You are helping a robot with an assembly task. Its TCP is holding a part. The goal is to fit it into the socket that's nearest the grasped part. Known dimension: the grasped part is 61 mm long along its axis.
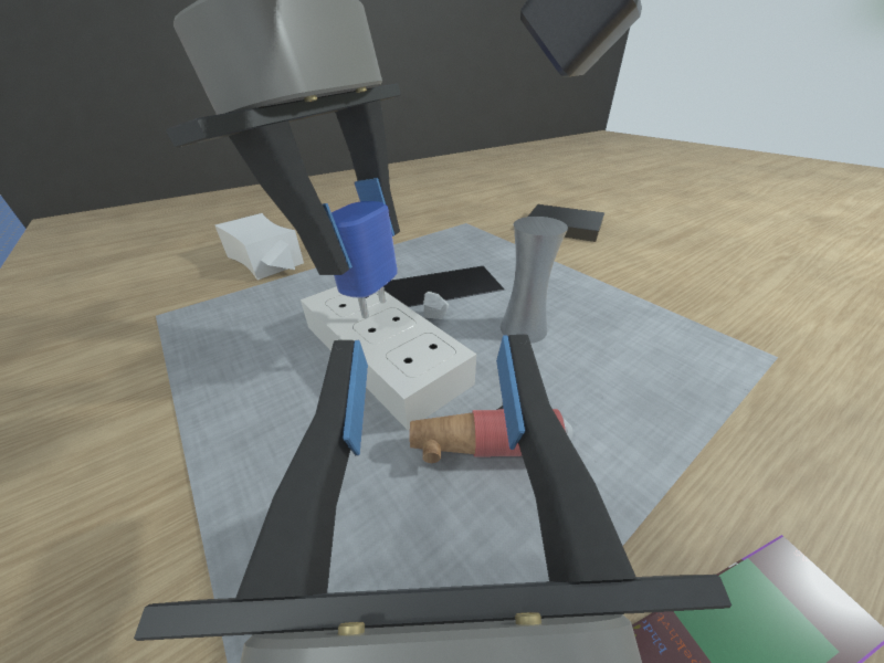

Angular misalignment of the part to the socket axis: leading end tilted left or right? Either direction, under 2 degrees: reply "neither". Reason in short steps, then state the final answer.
Leading end at x=374, y=309
50 mm back along its center line: x=358, y=231
If it were straight, that would be at x=363, y=232
The difference has a component of 4.5 px left
At about 1.87 px/mm, that's 4.5 / 1.87 = 2.4 mm
Its top leans asin(2.4 / 50) = 3° that way, so its leading end points right
=> Right

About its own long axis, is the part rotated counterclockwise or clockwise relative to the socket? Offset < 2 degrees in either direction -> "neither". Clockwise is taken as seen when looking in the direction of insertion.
Counterclockwise

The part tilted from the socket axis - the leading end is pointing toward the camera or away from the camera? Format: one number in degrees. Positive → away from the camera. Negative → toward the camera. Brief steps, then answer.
If it were straight, the part would be seen about 57° from end-on
It's seen about 60° from end-on
Its top leans 60 - 57 = 3° away from the camera, so its leading end points toward the camera
=> -3

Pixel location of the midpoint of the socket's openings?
x=384, y=324

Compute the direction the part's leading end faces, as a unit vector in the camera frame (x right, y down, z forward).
[0.07, 0.81, 0.58]

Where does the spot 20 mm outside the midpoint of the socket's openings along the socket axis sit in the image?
x=380, y=298

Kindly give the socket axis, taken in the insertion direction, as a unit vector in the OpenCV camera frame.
[0.01, 0.80, 0.60]

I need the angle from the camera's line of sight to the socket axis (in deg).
55

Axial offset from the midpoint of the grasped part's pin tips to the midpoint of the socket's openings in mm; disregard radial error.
14.5 mm

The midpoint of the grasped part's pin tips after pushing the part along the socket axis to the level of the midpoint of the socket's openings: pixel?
x=377, y=327
